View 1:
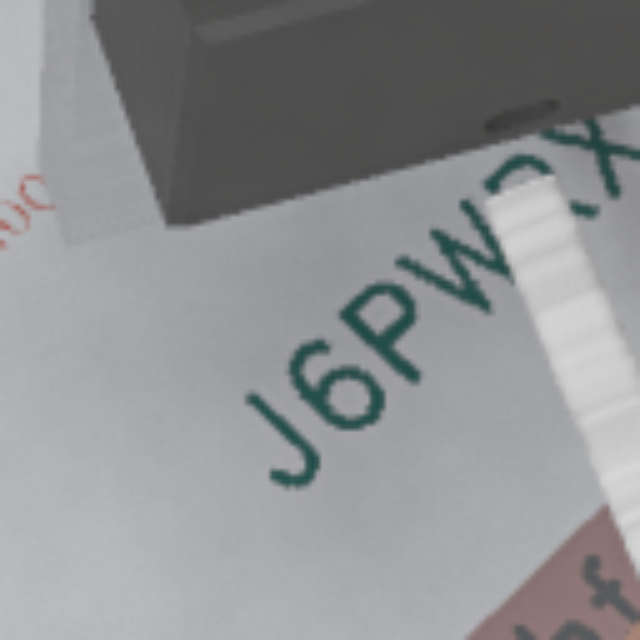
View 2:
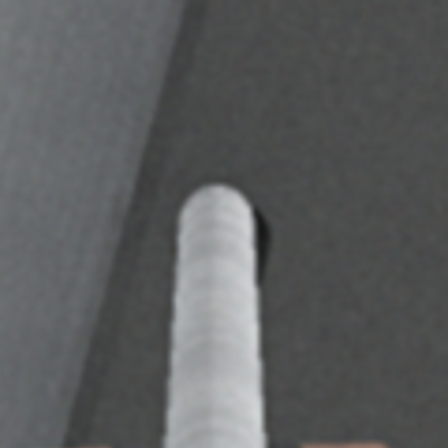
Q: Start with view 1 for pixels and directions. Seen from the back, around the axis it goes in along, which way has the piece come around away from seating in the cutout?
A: Counterclockwise

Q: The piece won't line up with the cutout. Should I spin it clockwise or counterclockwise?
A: Spin it 16.9° clockwise.

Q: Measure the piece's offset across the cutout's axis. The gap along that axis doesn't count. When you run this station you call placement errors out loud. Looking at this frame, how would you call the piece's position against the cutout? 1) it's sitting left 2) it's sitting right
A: 1

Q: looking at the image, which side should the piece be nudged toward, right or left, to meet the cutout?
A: right

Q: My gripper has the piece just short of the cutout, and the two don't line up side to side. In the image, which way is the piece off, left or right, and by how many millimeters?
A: Left, 3.7 mm
